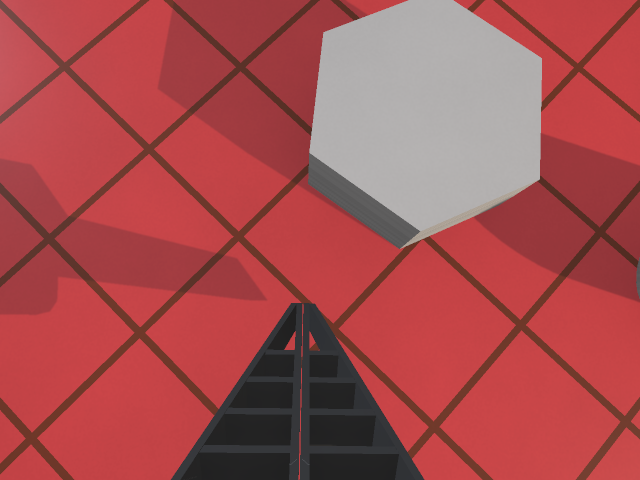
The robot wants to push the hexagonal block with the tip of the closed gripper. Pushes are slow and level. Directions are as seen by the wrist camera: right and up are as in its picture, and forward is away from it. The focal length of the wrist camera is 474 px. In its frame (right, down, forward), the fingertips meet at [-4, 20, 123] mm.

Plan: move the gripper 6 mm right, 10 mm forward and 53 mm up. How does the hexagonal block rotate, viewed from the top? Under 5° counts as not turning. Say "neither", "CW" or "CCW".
CW
